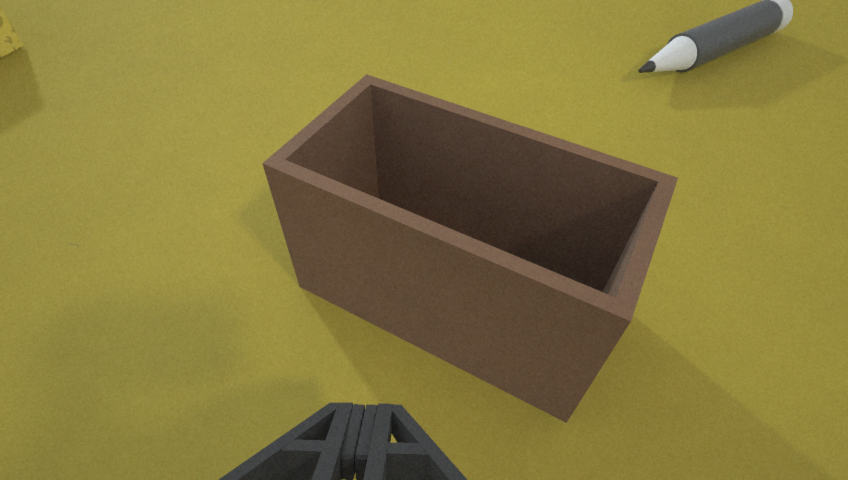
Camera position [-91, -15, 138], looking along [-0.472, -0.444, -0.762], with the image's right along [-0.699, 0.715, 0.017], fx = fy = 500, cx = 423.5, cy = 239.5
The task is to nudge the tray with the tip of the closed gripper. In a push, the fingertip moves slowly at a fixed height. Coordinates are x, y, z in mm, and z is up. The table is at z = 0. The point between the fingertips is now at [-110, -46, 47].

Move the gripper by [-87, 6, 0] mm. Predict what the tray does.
It slides, and turns counterclockwise by about 40° (seen from above).

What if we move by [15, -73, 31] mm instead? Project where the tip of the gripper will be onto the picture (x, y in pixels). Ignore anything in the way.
[35, 133]

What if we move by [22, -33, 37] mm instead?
[58, 256]

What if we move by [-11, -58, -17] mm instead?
[260, 261]

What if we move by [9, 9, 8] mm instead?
[356, 473]

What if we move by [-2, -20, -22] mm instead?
[322, 385]

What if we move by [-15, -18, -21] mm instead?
[368, 353]

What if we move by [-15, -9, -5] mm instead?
[391, 342]
